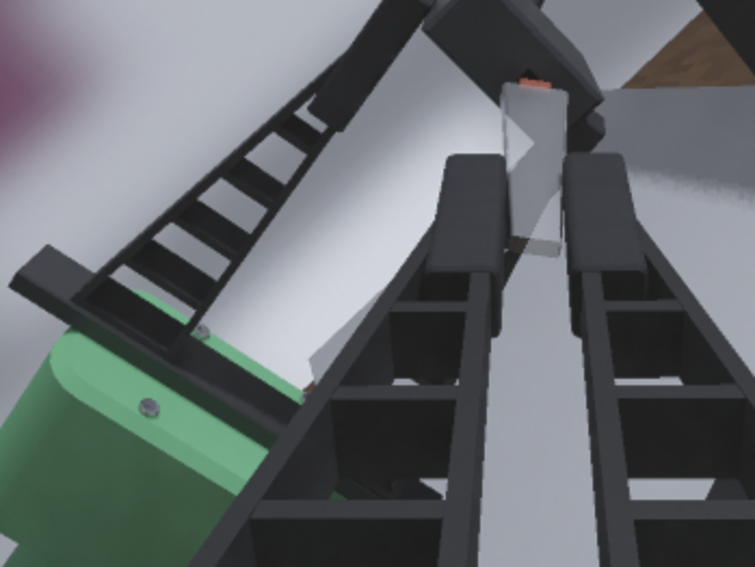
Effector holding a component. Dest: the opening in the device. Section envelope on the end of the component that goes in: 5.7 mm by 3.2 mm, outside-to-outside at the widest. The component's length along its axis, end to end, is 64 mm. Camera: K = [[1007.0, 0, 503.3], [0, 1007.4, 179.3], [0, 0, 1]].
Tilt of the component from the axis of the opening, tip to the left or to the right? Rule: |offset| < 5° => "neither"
neither
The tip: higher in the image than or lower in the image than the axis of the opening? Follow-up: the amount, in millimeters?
higher, 0.1 mm
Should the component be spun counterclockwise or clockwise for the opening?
Clockwise
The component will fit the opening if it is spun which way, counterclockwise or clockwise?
clockwise
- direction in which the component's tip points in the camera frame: [0.02, -0.42, 0.91]
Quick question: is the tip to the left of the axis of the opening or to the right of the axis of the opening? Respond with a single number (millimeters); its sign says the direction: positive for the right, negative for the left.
0.0
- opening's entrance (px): [533, 86]
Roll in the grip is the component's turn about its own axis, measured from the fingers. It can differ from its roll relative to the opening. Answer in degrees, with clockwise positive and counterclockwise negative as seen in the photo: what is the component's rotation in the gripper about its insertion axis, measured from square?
+9°
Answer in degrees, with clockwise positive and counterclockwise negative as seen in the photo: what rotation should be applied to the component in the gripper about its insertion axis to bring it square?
-9°
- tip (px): [533, 88]
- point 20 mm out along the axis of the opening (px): [538, 111]
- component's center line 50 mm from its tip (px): [535, 202]
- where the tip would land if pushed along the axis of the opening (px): [533, 86]
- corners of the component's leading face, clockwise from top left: [520, 78], [549, 82], [547, 97], [518, 93]
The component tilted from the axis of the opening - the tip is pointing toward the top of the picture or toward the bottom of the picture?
up
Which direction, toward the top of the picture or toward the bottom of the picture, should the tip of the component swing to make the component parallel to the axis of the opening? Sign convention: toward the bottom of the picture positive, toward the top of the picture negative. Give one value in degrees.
7
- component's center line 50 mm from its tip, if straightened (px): [549, 163]
